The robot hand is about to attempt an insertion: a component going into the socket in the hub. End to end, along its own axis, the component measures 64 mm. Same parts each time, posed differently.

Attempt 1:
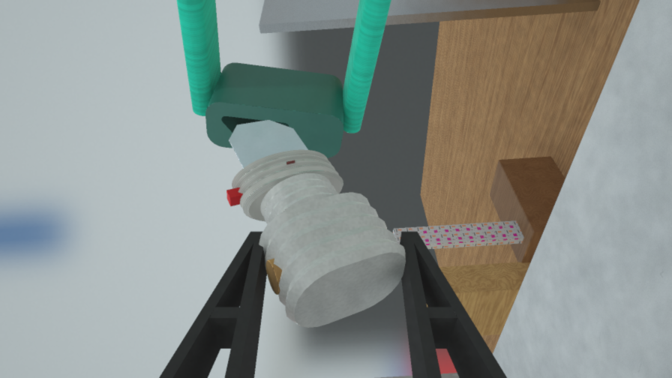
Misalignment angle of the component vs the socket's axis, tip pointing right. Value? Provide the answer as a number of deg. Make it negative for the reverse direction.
-26
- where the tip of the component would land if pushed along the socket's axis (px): [257, 110]
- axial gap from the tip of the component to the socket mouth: 8.6 mm

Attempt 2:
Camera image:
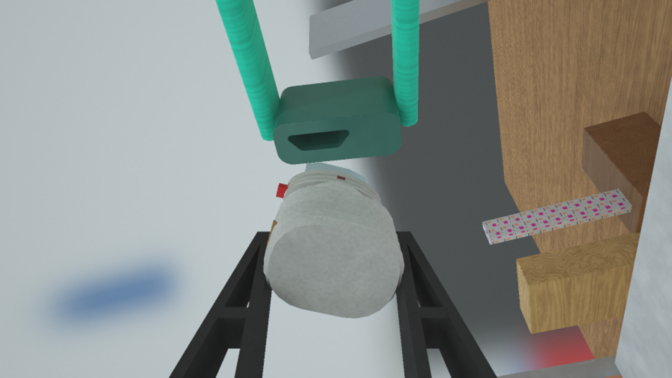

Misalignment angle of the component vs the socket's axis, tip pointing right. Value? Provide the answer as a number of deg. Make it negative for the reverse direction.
0

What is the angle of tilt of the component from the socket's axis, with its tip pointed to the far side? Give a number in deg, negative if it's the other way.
+19
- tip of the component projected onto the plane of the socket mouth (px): [334, 148]
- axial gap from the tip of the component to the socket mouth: 11.8 mm

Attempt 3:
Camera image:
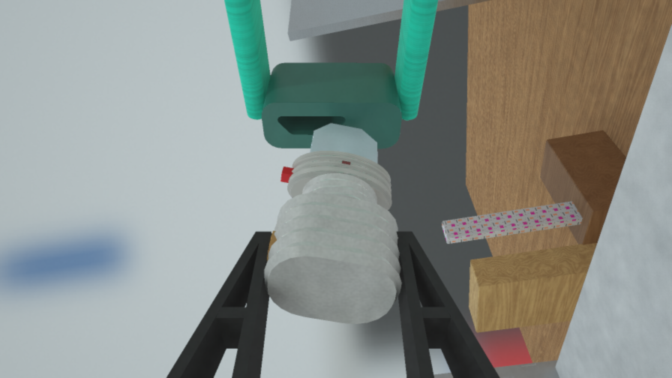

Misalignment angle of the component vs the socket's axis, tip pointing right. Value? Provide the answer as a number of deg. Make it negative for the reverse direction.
+3

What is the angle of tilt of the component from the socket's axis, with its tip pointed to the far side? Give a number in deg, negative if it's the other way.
+3
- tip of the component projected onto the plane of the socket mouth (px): [345, 125]
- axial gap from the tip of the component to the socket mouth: 2.4 mm

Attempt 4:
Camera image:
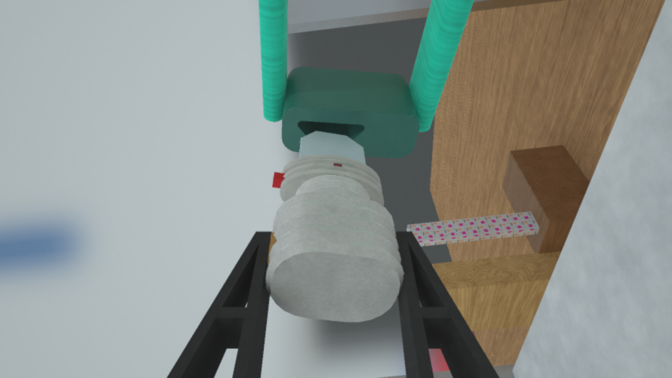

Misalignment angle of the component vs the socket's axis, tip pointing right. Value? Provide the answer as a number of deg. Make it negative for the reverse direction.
0

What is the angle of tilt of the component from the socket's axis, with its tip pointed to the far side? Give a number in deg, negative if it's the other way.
+7
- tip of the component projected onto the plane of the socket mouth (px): [330, 132]
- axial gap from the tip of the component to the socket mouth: 2.5 mm

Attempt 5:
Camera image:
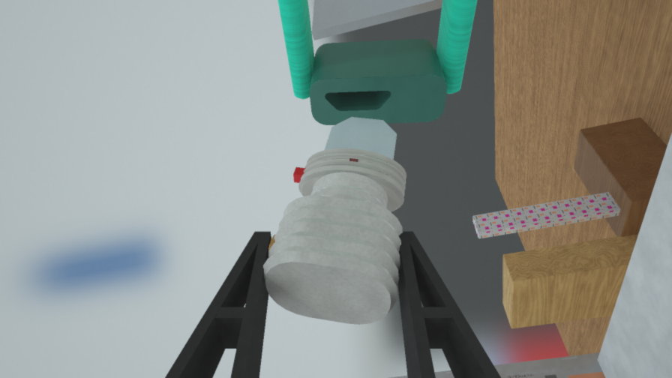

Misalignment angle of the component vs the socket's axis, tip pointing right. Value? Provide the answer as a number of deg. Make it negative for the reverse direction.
+9

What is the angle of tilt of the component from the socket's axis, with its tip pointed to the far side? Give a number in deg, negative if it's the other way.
0
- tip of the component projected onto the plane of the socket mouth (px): [366, 102]
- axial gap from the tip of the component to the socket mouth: 11.8 mm
